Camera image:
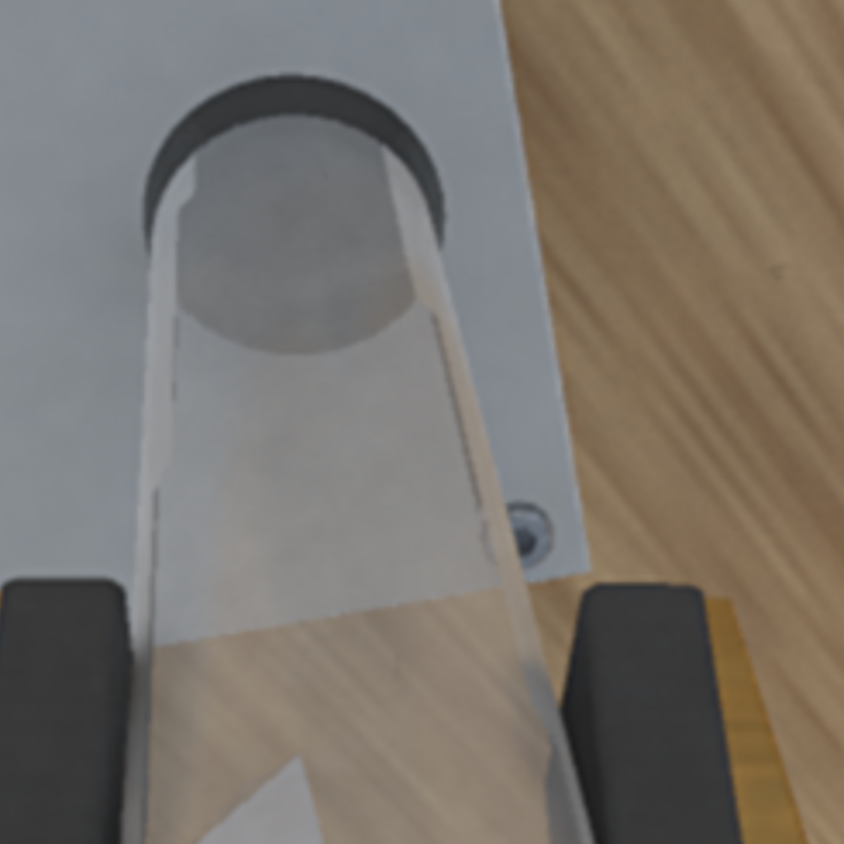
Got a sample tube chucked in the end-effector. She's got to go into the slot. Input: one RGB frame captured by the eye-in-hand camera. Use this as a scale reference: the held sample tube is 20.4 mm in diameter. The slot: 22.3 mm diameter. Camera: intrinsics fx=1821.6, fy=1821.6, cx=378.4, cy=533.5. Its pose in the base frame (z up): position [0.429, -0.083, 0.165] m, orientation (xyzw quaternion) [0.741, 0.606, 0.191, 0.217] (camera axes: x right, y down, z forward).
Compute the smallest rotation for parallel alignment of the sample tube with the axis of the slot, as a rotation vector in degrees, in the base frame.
[3, -1, 0]
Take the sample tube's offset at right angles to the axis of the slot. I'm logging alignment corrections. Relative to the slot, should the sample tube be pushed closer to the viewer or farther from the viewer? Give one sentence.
It should be pushed closer to the viewer.
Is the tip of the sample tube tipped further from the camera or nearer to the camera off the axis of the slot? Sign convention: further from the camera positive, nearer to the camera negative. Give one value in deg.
0
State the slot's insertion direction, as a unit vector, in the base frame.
[0.00, 0.00, -1.00]
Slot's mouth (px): x=294, y=221
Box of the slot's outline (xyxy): [143, 74, 445, 355]
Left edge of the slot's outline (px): x=142, y=213
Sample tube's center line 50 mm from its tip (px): x=335, y=659
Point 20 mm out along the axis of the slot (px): x=288, y=348
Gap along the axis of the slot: 2 mm
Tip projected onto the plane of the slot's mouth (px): x=293, y=233
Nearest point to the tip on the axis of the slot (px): x=293, y=232
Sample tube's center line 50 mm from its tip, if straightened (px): x=274, y=664
